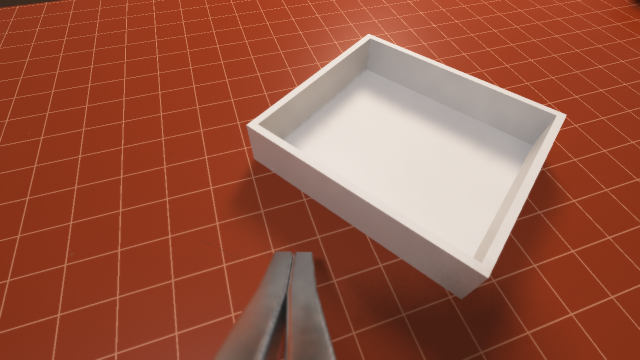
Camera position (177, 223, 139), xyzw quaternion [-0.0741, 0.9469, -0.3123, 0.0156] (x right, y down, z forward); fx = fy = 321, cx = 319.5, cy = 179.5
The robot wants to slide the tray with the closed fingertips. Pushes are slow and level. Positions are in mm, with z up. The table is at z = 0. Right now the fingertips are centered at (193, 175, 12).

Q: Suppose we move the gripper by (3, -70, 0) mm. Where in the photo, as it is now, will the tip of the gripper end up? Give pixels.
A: (314, 142)

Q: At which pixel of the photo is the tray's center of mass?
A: (402, 143)

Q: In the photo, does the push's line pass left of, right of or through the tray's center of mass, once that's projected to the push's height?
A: Left of it

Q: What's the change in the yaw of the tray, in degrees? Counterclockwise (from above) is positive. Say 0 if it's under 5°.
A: -20

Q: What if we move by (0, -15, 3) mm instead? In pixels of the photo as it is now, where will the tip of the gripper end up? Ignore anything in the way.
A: (299, 231)
